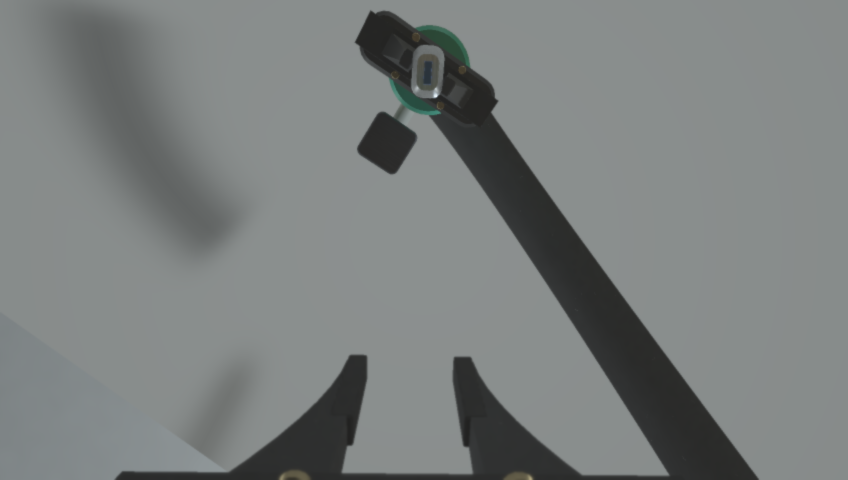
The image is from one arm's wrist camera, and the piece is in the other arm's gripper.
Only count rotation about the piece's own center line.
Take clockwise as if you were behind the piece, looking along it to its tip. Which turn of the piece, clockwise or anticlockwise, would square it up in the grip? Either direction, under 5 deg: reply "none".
Anticlockwise
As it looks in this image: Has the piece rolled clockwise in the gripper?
No
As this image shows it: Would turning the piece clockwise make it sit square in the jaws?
Yes
